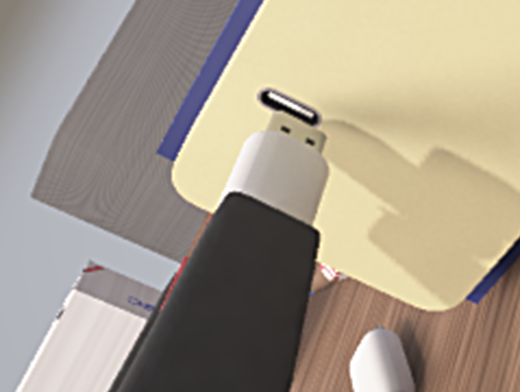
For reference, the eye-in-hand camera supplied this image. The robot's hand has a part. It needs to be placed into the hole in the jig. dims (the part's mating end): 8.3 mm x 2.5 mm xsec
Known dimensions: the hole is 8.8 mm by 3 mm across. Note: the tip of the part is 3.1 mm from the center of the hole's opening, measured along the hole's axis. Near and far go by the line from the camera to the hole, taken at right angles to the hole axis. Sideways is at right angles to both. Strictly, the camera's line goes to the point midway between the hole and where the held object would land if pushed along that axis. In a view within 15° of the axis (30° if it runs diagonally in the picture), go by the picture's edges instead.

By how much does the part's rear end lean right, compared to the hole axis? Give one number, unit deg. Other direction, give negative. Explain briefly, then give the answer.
Tip at (299, 126)
10 mm back along its center line: (282, 173)
If it were straight, that would be at (282, 173)
The difference has a component of 0.0 px right
At about 7.76 px/mm, that's 0.0 / 7.76 = 0.0 mm
Its rear end leans asin(0.0 / 10) = 0° that way
Answer: 0
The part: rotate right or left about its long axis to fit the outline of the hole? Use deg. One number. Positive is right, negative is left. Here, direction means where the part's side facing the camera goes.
-1
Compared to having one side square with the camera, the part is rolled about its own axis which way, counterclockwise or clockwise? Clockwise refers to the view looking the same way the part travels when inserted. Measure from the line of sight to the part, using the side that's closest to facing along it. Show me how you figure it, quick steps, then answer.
Across its tip, its midline runs from (272, 113) to (326, 140)
Square to the camera, that would run from (271, 116) to (327, 136)
So it's rolled about 10° clockwise
Answer: Clockwise
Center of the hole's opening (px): (289, 108)
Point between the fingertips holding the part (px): (243, 257)
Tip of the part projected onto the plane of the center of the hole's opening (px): (304, 113)
